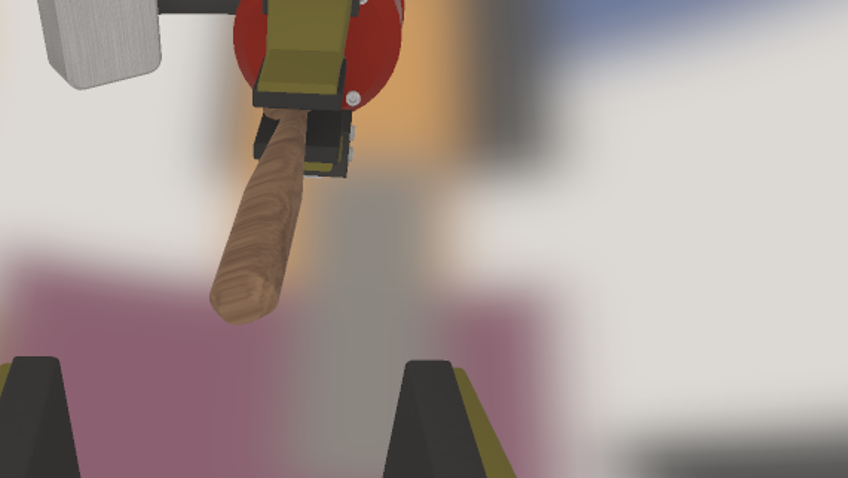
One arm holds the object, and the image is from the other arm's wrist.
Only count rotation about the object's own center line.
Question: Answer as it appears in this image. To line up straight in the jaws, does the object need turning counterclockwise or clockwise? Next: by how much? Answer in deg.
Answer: clockwise, 26 deg
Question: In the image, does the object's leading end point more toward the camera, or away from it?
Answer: toward
